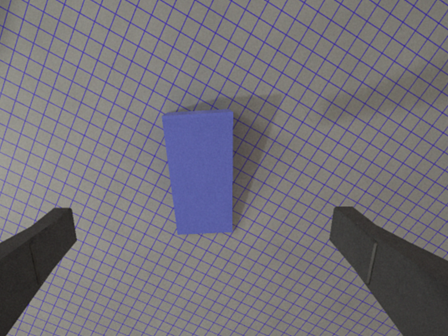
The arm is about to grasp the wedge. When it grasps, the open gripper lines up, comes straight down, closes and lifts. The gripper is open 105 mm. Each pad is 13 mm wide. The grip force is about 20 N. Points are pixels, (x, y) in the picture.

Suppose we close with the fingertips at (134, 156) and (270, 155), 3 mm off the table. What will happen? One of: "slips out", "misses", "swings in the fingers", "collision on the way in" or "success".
success
